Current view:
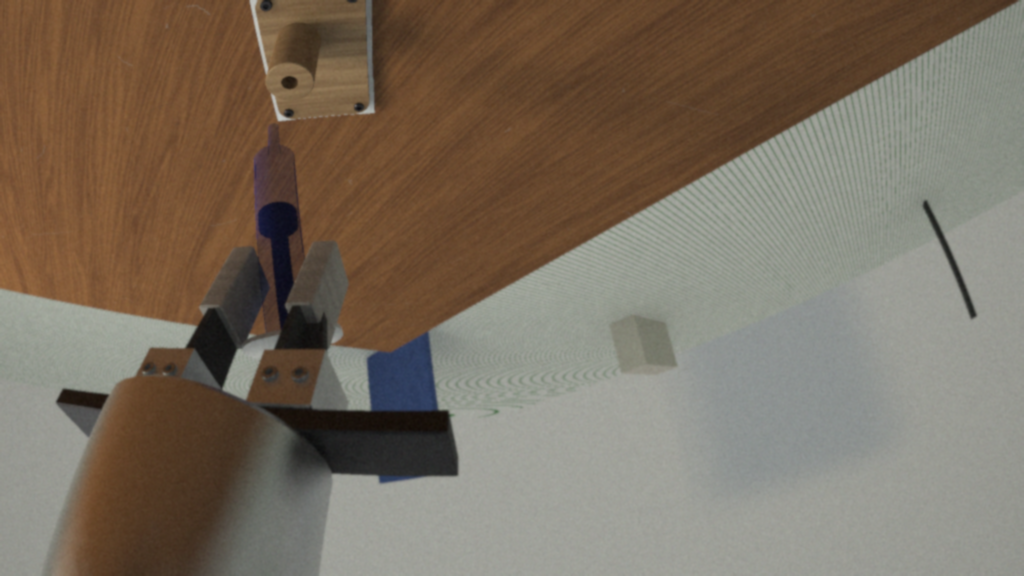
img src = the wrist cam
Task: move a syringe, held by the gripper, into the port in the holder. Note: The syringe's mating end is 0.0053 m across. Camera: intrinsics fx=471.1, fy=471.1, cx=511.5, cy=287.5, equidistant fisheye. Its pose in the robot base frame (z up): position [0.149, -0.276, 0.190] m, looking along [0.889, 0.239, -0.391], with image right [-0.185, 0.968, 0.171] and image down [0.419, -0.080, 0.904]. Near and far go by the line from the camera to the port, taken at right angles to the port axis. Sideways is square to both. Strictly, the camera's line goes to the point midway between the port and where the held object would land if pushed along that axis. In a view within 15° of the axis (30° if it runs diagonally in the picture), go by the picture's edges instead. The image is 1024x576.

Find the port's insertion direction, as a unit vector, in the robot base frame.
[0.00, 0.00, -1.00]

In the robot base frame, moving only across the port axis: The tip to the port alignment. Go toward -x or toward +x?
-x

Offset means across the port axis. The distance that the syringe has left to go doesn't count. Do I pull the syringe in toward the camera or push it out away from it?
Pull it in toward the camera, 18.4 mm.

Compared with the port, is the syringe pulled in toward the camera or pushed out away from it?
Pushed out

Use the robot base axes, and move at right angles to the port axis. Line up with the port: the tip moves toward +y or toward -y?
+y
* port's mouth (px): (289, 82)
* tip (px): (273, 126)
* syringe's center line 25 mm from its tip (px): (274, 170)
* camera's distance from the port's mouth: 20.2 cm
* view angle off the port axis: 41 degrees
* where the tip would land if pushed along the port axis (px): (276, 113)
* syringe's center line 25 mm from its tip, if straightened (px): (266, 172)
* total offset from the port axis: 18.7 mm
